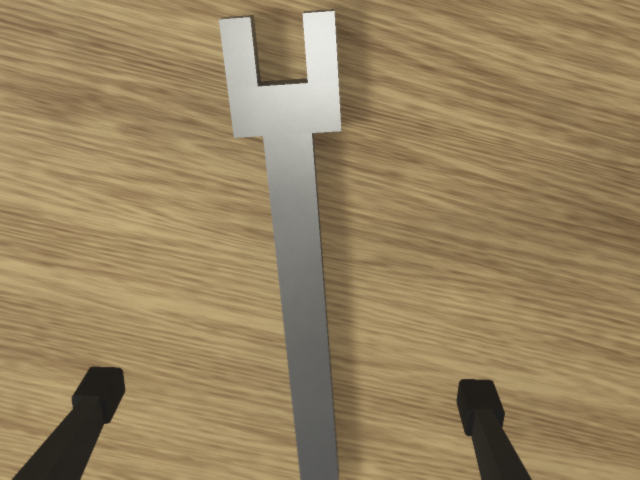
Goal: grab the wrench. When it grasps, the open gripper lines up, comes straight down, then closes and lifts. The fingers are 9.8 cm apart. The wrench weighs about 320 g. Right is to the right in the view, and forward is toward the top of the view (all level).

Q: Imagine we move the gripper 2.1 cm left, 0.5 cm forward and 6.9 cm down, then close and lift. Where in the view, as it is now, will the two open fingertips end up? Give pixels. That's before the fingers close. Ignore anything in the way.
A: (124, 262) and (374, 270)

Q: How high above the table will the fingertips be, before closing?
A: 0.5 cm

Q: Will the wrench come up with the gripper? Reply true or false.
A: true

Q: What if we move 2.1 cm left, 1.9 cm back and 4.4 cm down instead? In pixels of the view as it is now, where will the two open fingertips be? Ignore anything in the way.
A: (112, 348) and (375, 357)

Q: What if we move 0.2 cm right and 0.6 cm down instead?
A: (136, 368) and (460, 379)

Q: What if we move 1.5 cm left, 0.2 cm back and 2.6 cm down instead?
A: (106, 338) and (398, 348)

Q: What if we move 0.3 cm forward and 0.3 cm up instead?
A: (122, 376) and (461, 387)

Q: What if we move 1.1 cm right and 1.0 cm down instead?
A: (169, 360) and (486, 371)

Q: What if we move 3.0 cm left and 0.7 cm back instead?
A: (29, 396) and (355, 408)

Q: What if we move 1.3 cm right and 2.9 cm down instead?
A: (190, 328) and (482, 337)
